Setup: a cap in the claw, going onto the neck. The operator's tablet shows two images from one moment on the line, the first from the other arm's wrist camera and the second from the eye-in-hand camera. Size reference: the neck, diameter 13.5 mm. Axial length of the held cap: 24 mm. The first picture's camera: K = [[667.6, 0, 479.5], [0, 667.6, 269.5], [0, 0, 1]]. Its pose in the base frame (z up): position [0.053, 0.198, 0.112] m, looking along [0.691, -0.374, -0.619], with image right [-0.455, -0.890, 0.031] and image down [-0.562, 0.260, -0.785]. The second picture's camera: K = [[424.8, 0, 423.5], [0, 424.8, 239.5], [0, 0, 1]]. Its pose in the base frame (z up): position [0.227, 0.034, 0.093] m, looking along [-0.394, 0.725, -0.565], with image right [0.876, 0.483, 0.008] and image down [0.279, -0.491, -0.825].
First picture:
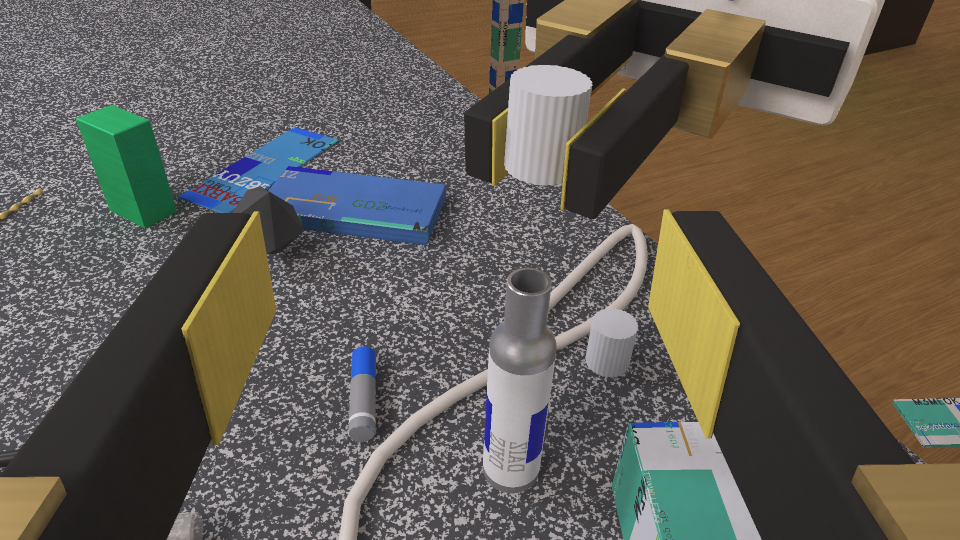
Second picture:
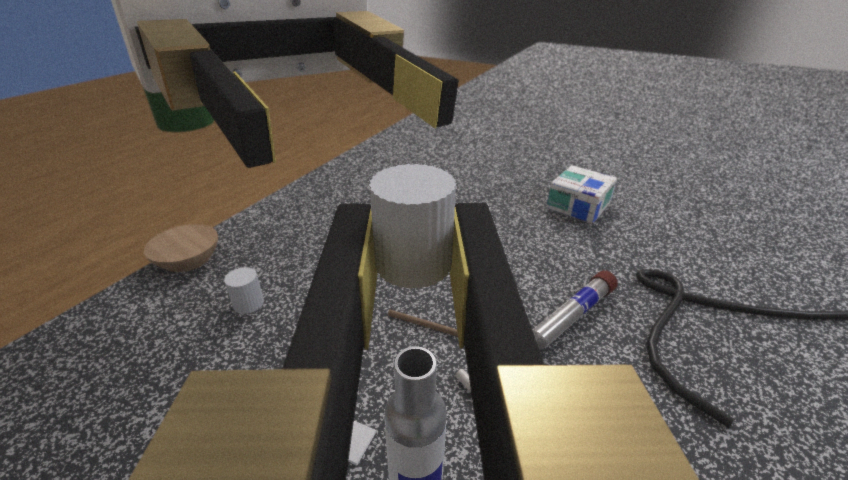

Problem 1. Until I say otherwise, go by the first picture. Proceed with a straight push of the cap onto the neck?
Yes. It's lined up and straight, so guide it straight on.
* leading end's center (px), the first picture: [541, 166]
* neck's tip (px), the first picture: [529, 281]
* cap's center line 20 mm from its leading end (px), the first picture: [549, 94]
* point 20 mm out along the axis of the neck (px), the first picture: [534, 226]
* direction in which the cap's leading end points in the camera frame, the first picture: [-0.04, 0.79, 0.61]
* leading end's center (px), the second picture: [413, 263]
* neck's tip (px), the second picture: [415, 362]
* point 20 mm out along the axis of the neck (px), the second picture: [415, 316]
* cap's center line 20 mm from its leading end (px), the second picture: [412, 196]
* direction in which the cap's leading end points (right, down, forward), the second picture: [0.00, 0.82, 0.58]
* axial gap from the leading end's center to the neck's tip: 39.2 mm
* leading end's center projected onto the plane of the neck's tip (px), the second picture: [414, 362]
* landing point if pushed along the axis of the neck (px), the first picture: [530, 281]
